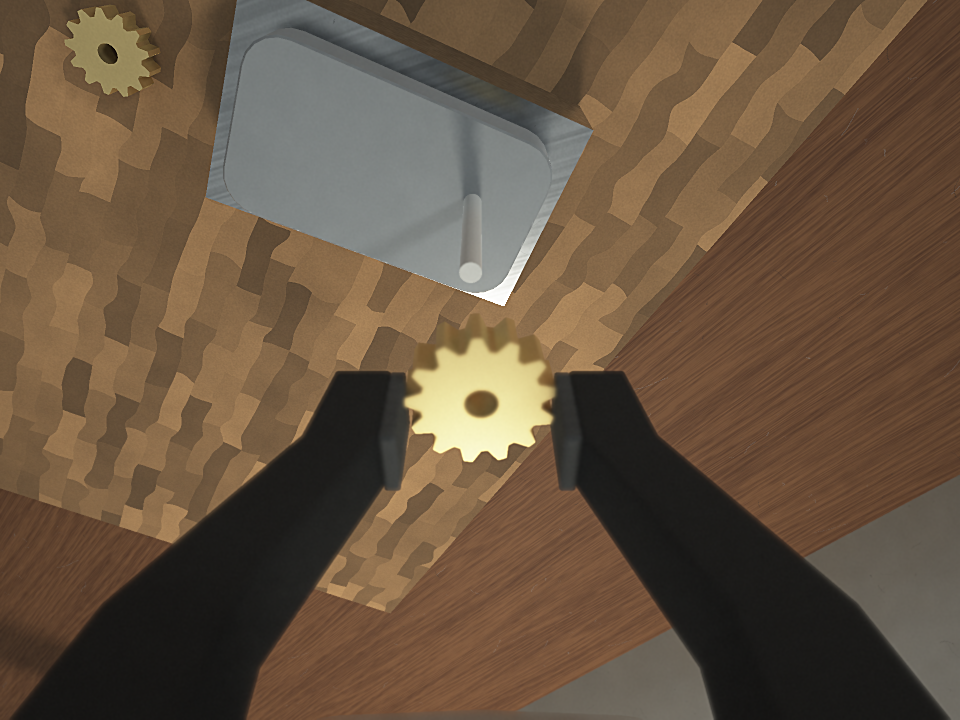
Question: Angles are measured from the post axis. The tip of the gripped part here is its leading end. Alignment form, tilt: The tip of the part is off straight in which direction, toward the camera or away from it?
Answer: The tip is off straight by 3° away from the camera.
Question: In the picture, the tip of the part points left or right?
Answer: left
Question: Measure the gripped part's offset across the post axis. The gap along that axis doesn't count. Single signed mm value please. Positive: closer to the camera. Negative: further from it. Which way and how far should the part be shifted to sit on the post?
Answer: -1.1
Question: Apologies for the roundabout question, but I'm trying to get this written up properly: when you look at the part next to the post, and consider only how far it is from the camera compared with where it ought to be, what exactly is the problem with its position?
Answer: It's too close to the camera
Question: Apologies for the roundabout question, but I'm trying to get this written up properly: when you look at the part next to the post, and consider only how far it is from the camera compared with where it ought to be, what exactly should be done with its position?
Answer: Move it farther from the camera
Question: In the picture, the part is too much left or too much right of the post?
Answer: Too much right
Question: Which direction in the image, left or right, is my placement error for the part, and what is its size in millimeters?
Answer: Right, 2.0 mm
